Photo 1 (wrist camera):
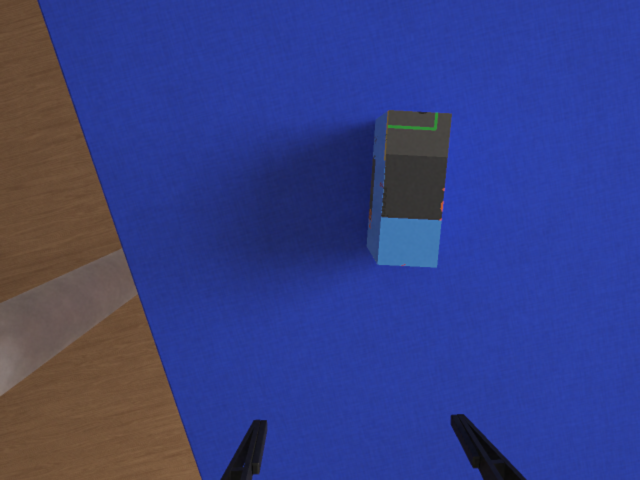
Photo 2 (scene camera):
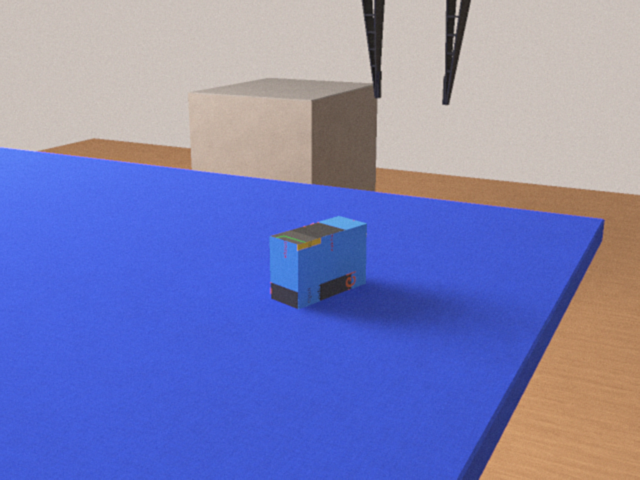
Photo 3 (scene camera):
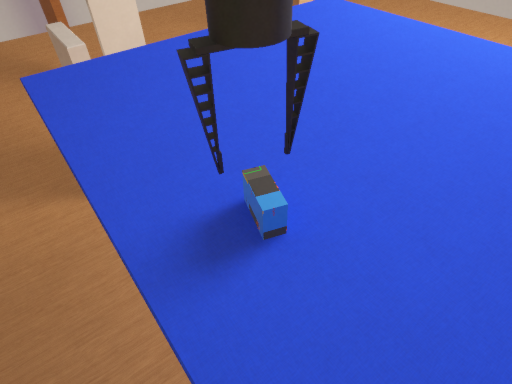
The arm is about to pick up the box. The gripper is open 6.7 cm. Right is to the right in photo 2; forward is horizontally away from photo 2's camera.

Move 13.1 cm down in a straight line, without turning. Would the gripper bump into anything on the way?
No
